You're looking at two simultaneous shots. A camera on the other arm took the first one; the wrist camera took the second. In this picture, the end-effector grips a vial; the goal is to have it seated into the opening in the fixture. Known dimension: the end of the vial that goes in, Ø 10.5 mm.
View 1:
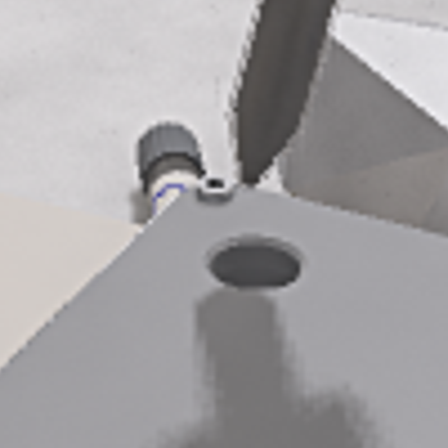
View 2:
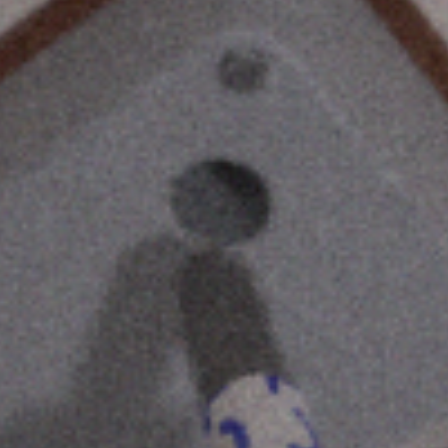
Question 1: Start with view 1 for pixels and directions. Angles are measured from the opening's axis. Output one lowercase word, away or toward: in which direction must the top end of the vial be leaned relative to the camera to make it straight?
toward

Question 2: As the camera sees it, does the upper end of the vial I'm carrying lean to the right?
Yes

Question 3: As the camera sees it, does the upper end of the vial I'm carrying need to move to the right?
No

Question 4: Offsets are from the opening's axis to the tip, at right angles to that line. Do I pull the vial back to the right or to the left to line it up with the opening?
right

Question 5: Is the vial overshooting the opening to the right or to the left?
left

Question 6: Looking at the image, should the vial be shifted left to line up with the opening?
No
